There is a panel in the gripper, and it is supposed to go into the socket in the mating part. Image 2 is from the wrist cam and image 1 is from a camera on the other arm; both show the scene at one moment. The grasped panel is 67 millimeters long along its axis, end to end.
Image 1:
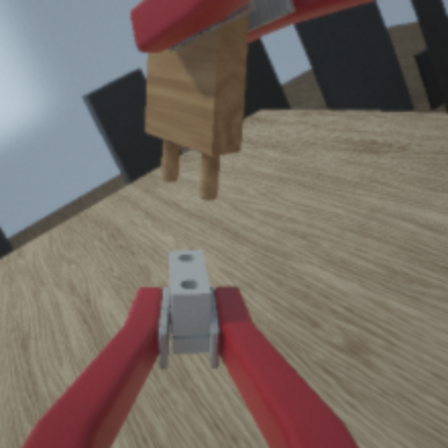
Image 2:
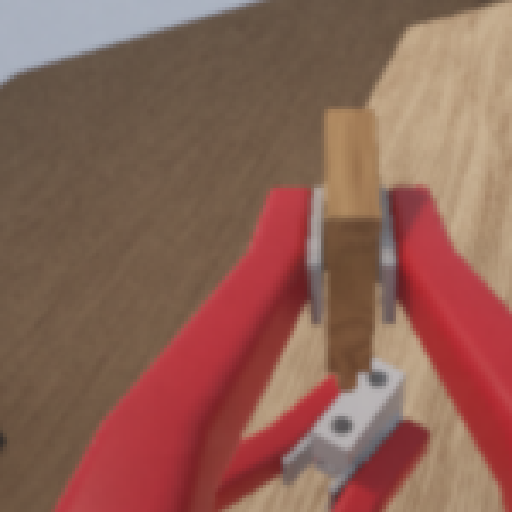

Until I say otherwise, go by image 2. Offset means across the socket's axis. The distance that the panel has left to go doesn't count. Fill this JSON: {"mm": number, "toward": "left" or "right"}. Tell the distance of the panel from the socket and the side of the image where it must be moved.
{"mm": 3.4, "toward": "right"}

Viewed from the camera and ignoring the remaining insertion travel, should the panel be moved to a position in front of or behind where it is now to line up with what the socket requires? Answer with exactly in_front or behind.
behind

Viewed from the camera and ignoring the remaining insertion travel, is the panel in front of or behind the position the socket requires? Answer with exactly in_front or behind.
in_front

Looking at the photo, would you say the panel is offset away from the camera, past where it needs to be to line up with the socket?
No

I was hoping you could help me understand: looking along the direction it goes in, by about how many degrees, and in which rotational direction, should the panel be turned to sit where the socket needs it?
33° clockwise

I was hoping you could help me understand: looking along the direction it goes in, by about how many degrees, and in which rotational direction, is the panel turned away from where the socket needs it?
33° counterclockwise

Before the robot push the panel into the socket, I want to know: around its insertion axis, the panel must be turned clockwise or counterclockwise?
Clockwise

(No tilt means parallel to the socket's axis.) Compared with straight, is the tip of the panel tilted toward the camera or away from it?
The tip is tilted 2° away from the camera.

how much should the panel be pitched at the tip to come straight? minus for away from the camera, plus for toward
+2°
